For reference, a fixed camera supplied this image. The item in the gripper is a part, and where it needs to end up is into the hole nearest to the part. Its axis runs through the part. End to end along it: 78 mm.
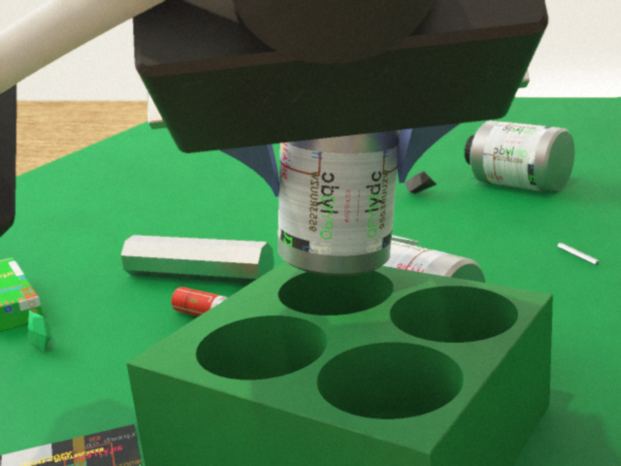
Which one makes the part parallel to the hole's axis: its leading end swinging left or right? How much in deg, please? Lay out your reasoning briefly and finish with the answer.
Leading end at (333, 255)
50 mm back along its center line: (339, 145)
If it were straight, that would be at (325, 146)
The difference has a component of 13.6 px right
At about 2.36 px/mm, that's 13.6 / 2.36 = 5.8 mm
Its tail end leans asin(5.8 / 50) = 7° that way, so its leading end points left
Answer: right, 7°
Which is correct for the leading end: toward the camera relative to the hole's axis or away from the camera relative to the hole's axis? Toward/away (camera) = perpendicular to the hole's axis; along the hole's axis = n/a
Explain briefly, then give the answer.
Leading end at (333, 255), hole at (335, 289)
Gap along the axis ≈ 13.1 mm
Pushed straight in, it lands at (335, 282)
Its miss has a component of 7.2 px away from the camera
Scale that way ≈ 0.93 px/mm
Offset = 7.2 / 0.93 = 7.7 mm
Answer: away
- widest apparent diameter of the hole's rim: 115 px
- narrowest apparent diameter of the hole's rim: 48 px
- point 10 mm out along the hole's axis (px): (334, 268)
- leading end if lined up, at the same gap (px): (333, 262)
